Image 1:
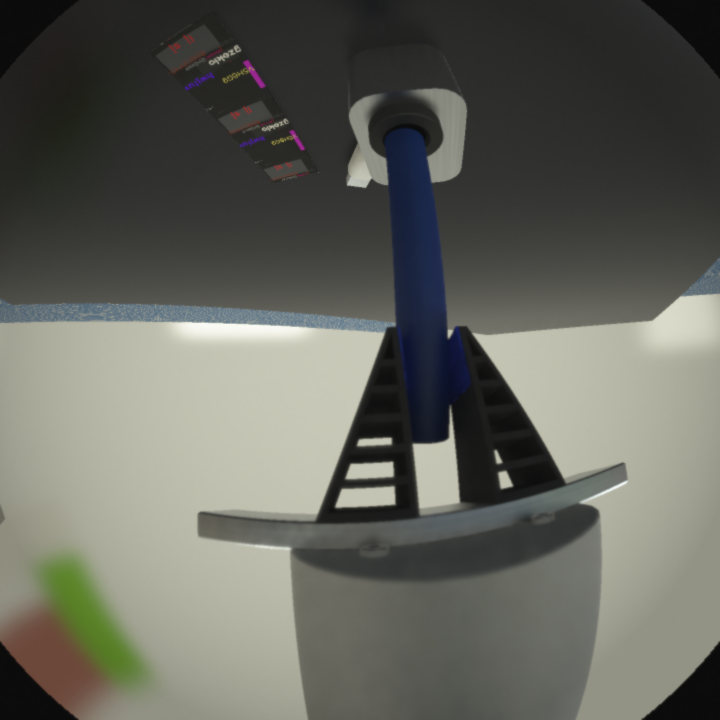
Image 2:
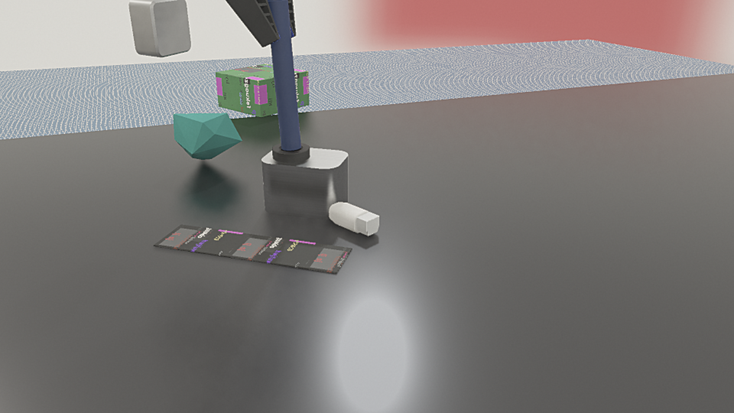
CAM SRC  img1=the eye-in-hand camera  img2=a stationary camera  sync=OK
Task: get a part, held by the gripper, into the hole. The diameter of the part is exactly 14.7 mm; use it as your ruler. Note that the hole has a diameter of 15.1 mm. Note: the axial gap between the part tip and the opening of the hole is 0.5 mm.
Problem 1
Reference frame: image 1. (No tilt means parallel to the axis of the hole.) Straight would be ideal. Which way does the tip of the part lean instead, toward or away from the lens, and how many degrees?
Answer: Away from the lens, 3°
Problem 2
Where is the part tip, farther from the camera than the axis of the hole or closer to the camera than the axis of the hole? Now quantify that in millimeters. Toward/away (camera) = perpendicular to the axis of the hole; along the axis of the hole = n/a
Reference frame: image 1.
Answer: 1 mm farther
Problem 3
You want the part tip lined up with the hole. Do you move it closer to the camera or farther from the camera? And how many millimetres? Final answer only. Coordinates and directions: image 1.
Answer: 1 mm closer
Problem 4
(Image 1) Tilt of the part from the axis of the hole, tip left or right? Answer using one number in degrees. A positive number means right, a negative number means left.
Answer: 1
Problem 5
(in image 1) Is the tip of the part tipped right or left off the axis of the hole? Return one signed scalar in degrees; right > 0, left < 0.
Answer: 1
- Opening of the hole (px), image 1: (406, 139)
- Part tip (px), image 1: (404, 142)
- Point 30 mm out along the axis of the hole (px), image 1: (416, 202)
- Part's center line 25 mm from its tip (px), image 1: (410, 190)
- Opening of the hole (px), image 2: (291, 147)
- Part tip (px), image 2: (291, 147)
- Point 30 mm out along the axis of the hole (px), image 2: (289, 107)
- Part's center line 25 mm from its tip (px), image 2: (288, 114)
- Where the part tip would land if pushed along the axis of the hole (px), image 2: (291, 148)
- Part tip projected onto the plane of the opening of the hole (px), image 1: (404, 141)
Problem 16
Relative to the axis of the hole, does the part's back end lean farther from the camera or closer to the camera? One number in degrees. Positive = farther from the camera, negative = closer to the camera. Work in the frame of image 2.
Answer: 0
